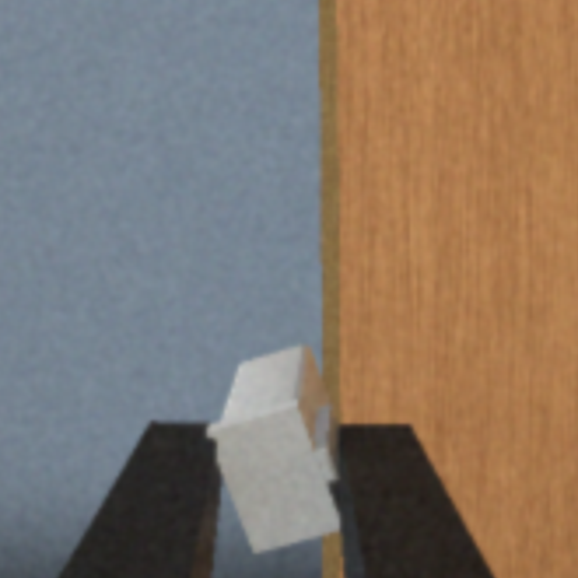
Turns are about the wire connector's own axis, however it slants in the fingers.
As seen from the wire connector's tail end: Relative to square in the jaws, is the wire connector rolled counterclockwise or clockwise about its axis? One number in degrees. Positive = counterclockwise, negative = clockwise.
20

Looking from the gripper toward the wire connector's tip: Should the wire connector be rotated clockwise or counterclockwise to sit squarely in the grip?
clockwise

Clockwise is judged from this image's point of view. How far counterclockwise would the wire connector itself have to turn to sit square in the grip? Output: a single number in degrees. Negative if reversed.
-20

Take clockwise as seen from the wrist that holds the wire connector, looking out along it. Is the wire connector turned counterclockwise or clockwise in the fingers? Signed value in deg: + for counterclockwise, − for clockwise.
20
